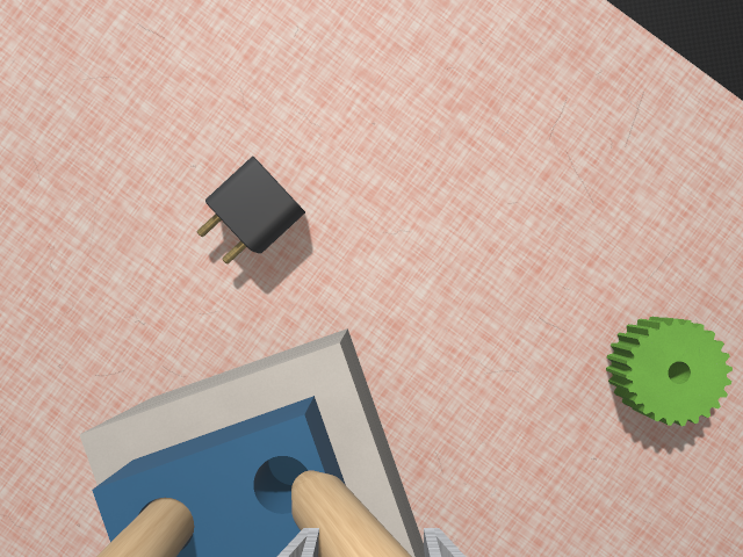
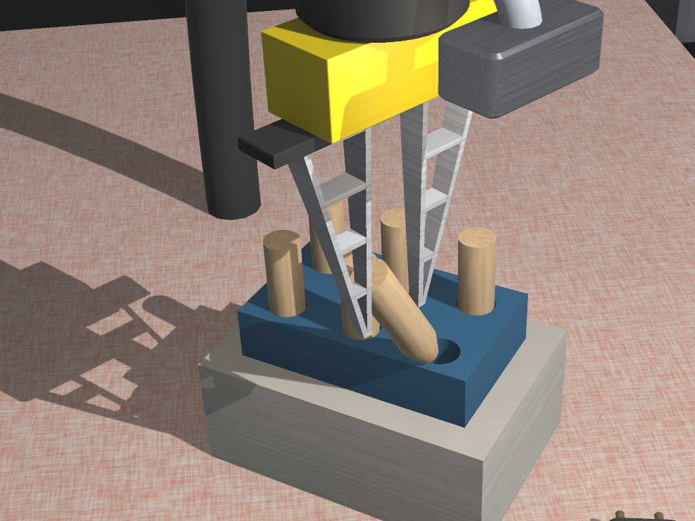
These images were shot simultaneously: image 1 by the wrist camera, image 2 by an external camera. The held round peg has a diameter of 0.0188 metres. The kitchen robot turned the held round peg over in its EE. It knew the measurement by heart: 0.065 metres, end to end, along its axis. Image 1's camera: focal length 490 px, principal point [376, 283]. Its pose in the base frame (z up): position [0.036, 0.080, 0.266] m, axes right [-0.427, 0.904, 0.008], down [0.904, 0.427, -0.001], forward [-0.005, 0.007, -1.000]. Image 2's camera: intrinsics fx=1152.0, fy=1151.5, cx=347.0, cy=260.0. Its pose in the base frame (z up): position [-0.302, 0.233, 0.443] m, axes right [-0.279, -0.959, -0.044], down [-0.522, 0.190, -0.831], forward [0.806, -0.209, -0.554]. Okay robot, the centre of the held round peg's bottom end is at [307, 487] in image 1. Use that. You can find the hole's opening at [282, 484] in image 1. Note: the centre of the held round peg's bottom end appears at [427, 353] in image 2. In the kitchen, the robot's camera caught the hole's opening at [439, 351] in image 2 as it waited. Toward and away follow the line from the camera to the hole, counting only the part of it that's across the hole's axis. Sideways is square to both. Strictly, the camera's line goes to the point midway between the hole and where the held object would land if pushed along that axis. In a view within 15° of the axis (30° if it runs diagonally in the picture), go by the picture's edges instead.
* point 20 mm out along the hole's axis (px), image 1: [270, 511]
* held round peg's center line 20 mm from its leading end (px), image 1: [330, 516]
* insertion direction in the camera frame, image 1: [-0.01, 0.00, 1.00]
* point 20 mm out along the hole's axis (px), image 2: [439, 318]
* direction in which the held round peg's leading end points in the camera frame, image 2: [0.45, 0.58, 0.68]
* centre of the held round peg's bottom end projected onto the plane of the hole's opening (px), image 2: [427, 360]
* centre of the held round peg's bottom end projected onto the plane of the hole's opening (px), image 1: [309, 481]
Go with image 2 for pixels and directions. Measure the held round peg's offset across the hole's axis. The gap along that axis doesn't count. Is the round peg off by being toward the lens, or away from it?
Toward the lens, 7.3 mm.
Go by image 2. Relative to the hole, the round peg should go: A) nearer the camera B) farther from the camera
B
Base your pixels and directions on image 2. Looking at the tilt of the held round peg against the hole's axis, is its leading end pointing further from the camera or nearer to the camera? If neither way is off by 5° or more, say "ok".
further
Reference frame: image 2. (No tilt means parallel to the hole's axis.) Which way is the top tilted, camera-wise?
Toward the camera.
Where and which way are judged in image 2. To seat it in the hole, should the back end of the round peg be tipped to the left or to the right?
right
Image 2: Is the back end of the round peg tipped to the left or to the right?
left
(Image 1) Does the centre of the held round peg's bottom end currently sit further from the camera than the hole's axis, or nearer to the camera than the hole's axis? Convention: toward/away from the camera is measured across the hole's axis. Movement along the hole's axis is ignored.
nearer
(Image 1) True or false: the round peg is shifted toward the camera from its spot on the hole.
True
